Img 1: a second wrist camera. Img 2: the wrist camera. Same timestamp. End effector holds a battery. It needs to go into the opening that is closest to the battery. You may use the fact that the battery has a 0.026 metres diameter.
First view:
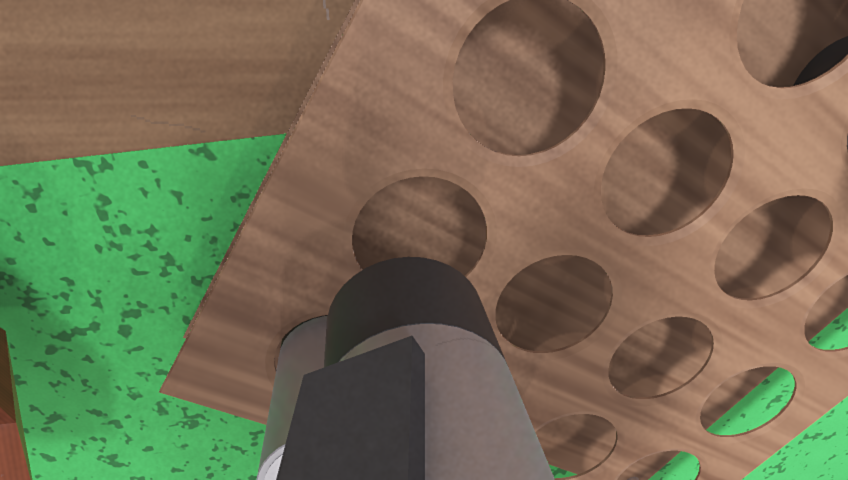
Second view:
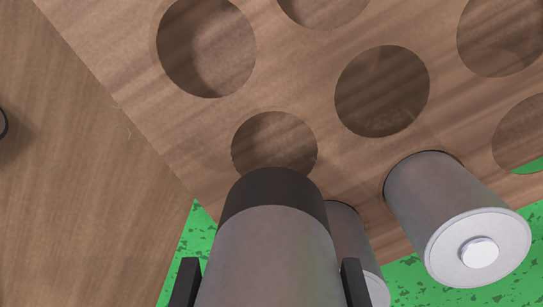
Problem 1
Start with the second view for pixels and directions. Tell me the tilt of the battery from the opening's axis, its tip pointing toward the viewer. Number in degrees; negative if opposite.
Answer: -1

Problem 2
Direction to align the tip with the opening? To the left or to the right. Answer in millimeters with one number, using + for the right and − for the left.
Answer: +0.1

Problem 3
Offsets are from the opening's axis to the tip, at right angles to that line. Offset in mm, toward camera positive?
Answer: -5.8 mm

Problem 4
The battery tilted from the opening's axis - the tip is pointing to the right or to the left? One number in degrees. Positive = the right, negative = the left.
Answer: +2

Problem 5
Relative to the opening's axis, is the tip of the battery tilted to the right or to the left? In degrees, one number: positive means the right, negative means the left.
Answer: +2
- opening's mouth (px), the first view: (420, 242)
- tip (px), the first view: (406, 324)
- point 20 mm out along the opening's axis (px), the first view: (434, 299)
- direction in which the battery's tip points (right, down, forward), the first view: [-0.13, -0.46, 0.88]
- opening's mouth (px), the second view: (274, 154)
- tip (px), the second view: (274, 210)
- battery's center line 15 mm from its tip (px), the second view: (273, 248)
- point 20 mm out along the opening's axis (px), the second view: (274, 185)
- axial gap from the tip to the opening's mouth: 22.8 mm
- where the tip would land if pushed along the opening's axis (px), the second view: (274, 170)
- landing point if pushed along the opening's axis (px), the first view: (395, 254)
